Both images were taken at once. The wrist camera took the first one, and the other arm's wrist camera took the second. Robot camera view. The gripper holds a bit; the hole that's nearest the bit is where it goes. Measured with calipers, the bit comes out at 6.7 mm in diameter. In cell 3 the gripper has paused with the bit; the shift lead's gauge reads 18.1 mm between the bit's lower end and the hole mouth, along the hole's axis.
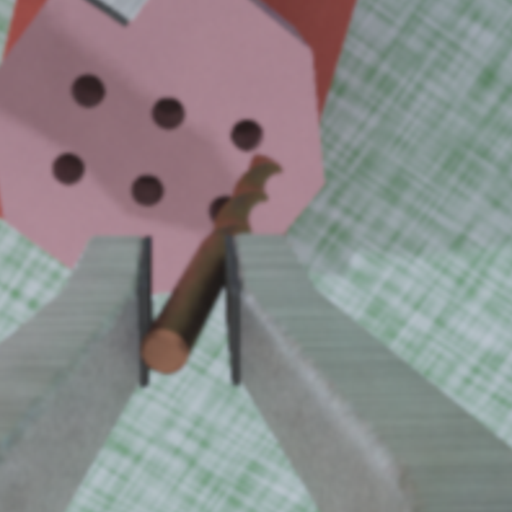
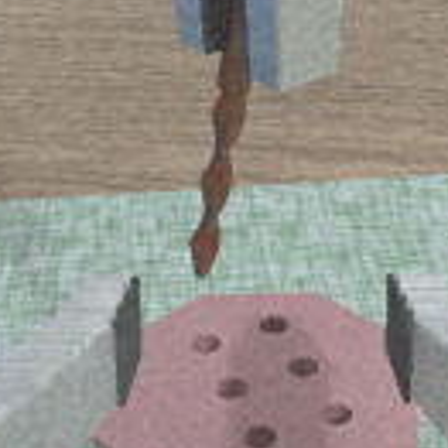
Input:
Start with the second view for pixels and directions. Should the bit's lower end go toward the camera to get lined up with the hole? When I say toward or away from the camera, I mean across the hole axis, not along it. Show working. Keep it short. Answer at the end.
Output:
Leading end at [199, 268], hole at [205, 343]
Gap along the axis ≈ 18.1 mm
Pushed straight in, it lands at [205, 333]
Its miss has a component of 10.3 px away from the camera
Scale that way ≈ 2.68 px/mm
Offset = 10.3 / 2.68 = 3.8 mm
Answer: Yes
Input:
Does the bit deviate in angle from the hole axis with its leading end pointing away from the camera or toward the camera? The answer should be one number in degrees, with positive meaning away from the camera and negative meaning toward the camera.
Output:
+8
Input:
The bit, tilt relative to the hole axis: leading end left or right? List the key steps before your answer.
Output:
Leading end at [199, 268]
50 mm back along its center line: [235, 74]
If it were straight, that would be at [180, 55]
The difference has a component of 52.3 px right
At about 5.24 px/mm, that's 52.3 / 5.24 = 10.0 mm
Its rear end leans asin(10.0 / 50) = 12° that way, so its leading end points left
Answer: Left
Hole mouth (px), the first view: [247, 135]
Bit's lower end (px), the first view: [267, 164]
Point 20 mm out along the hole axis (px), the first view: [252, 155]
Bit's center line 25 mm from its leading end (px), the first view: [244, 206]
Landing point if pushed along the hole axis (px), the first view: [262, 145]
